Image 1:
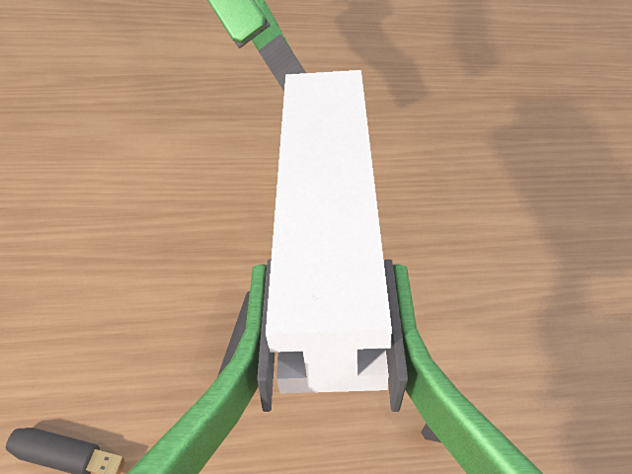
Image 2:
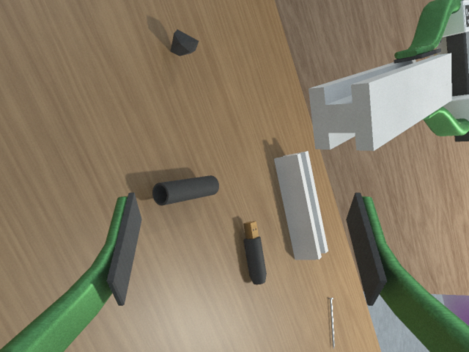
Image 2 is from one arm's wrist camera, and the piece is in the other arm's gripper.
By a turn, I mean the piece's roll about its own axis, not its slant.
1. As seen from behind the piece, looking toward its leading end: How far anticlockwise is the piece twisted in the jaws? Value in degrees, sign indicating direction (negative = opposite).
+4
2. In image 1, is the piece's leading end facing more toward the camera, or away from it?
Away
